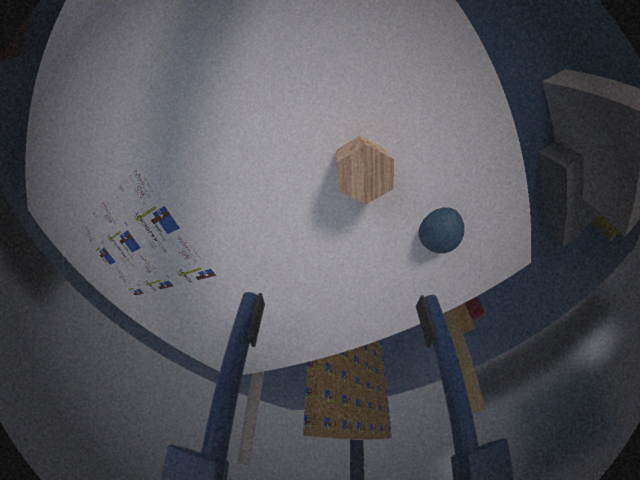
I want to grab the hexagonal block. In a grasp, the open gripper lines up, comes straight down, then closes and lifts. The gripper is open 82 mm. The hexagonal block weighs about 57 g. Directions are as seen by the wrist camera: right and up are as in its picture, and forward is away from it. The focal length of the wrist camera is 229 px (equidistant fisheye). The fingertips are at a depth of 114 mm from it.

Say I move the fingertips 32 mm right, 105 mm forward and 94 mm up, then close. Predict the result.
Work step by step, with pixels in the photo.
Open fingertips: [323, 176] and [403, 180]
Their height above the table: 24 mm
Way in: clear.
The fingers overlap it by 19 mm from their tips.
Width at the pads: 51 mm
Once gripped, the pads press on it head-on.
Weight: about 57 g
Center of mass: [363, 168], 9 mm horizontally from the middle of where it's gripped
The pads can hold that.
Answer: It's held firmly, and lifts cleanly.

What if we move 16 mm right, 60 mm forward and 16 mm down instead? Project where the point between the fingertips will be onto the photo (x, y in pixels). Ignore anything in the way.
[355, 301]

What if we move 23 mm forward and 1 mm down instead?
[339, 292]
